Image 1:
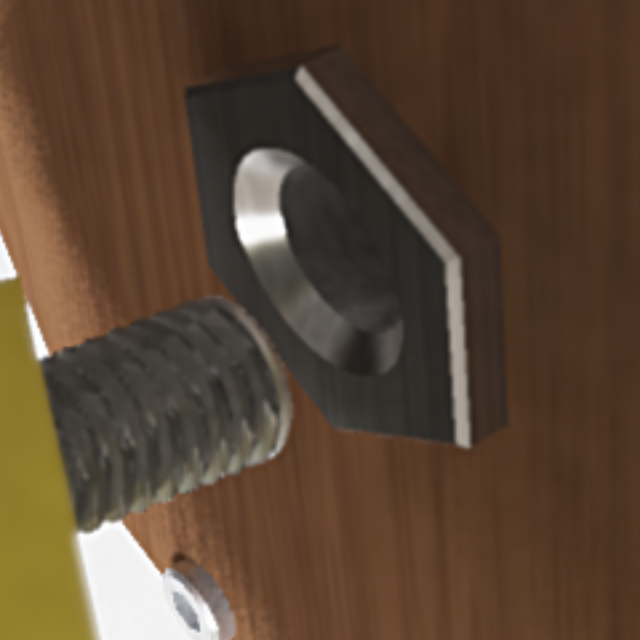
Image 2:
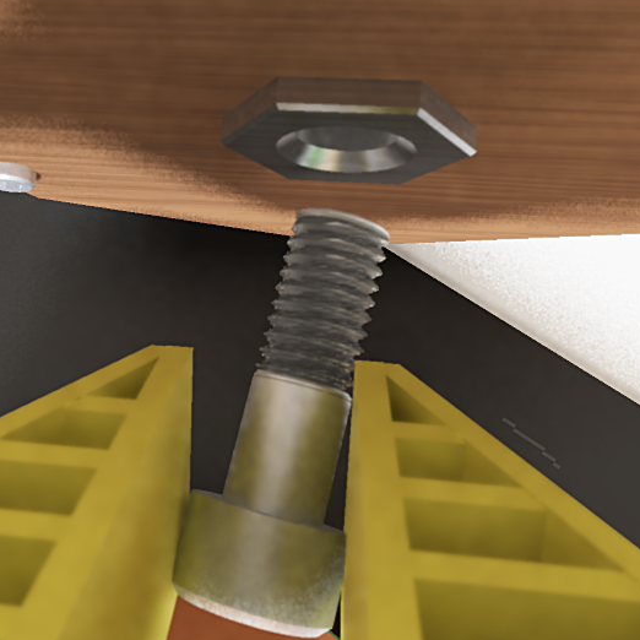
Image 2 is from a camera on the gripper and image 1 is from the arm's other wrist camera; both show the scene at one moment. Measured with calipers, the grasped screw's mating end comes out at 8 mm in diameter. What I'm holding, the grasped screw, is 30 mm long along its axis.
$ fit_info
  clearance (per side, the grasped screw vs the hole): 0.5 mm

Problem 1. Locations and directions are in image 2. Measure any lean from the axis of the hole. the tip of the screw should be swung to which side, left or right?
left
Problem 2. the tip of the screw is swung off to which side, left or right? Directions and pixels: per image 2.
right
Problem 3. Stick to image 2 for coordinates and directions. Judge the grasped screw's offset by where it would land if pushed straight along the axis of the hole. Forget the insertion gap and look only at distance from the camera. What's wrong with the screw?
Too close to the camera.
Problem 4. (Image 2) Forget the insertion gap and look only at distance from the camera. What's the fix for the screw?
Move it away from the camera.
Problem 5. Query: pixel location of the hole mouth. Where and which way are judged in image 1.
(314, 263)
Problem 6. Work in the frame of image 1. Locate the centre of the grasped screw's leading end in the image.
(238, 375)
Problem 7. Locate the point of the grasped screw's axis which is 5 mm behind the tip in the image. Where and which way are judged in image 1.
(147, 411)
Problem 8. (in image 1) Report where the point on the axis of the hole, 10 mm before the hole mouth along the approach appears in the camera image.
(143, 359)
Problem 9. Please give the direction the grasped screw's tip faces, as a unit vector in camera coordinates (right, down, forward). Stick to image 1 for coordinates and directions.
[0.87, -0.28, 0.40]
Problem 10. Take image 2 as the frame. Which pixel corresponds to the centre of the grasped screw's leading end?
(342, 223)
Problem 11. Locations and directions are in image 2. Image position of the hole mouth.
(345, 150)
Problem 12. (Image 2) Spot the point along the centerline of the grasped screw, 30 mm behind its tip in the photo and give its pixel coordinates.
(247, 609)
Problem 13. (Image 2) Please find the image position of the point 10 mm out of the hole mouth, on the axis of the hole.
(339, 263)
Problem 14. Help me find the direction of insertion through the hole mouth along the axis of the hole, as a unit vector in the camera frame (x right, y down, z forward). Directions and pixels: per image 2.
[0.08, -0.96, 0.27]
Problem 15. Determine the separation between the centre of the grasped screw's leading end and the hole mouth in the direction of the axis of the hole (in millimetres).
7.5 mm
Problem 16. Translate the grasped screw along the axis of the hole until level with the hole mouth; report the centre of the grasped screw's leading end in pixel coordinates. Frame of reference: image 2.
(347, 136)
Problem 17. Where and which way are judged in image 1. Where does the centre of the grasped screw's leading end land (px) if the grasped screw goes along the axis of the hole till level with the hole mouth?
(368, 301)
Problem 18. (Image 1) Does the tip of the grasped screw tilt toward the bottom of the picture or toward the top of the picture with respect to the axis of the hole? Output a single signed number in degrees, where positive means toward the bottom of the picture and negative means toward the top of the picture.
7
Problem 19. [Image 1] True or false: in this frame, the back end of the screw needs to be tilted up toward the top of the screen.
False
